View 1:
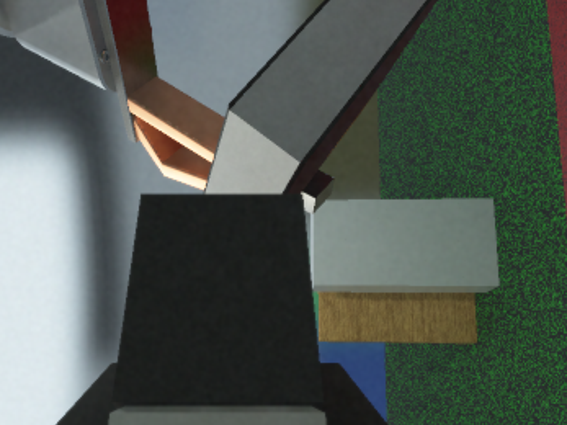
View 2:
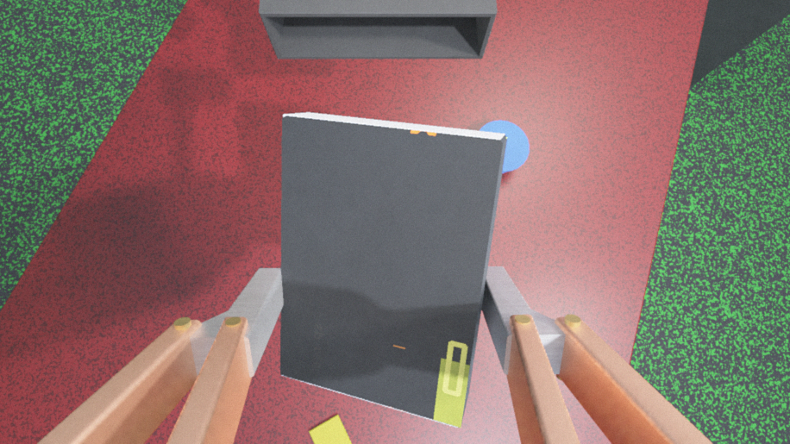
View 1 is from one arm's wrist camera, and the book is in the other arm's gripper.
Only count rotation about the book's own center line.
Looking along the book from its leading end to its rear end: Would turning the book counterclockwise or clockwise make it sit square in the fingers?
Counterclockwise

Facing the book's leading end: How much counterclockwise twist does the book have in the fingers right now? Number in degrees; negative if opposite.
-18
